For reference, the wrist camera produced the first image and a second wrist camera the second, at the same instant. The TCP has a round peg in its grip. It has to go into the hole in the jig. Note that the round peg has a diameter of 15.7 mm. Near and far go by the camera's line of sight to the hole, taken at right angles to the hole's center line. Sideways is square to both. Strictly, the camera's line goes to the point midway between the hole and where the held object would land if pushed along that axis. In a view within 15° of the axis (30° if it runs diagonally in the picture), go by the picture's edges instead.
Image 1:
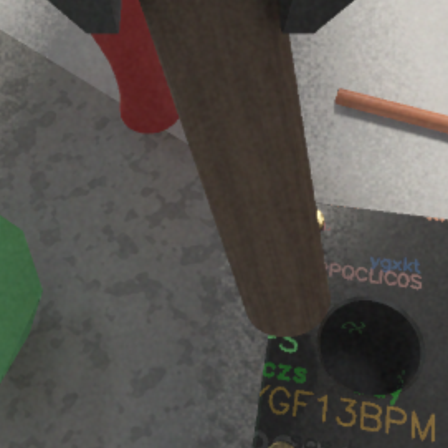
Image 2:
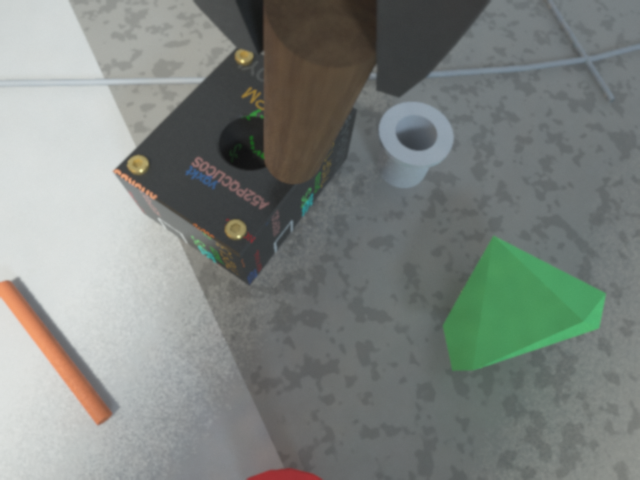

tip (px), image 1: (286, 300)
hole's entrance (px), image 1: (370, 345)
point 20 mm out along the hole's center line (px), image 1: (392, 307)
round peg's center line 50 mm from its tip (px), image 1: (227, 63)
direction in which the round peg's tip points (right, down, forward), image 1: [0.26, 0.65, 0.71]
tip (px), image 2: (293, 155)
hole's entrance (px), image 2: (250, 141)
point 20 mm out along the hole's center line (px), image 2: (244, 97)
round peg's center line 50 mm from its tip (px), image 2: (312, 78)
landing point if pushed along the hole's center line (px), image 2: (293, 175)
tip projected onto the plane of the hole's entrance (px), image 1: (283, 321)
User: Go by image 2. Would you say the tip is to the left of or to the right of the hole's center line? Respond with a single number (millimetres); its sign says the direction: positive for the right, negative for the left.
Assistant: +11.7
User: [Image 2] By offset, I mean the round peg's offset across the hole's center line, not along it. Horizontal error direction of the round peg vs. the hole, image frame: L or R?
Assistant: R
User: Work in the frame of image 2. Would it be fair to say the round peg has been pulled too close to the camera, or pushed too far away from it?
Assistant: pulled
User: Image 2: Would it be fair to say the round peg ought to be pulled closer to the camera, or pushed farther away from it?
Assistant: pushed
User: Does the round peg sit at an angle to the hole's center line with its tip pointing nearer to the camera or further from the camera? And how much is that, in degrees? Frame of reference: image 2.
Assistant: further, 18°
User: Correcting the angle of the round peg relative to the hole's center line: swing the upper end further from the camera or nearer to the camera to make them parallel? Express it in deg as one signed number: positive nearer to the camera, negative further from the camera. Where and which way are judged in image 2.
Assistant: -18
